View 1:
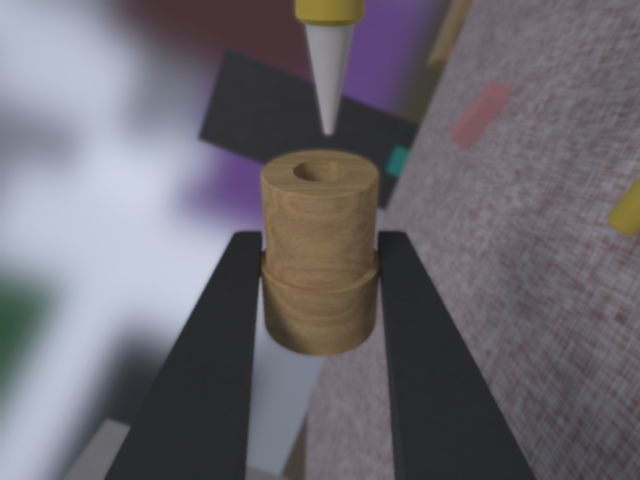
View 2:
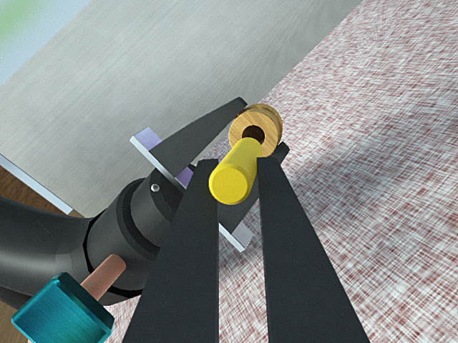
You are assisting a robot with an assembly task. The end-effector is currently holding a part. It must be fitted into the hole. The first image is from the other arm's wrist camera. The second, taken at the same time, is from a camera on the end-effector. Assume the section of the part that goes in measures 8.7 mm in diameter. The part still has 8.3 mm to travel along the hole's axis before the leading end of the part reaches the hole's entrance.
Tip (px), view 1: (328, 132)
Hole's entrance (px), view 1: (319, 170)
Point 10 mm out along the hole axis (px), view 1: (319, 122)
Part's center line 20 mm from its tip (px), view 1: (329, 21)
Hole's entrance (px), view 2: (253, 136)
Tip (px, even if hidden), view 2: (252, 143)
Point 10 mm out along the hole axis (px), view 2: (251, 139)
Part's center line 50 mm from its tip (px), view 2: (238, 168)
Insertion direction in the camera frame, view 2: [0.16, -0.24, 0.96]
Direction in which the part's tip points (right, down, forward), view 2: [0.16, -0.24, 0.96]
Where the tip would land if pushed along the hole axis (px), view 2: (254, 140)
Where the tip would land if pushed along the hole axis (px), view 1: (328, 172)
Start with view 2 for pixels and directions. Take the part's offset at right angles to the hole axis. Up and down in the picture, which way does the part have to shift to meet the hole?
Up
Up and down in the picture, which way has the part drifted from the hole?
Down
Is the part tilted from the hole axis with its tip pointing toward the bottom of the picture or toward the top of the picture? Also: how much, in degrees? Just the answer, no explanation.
0 deg
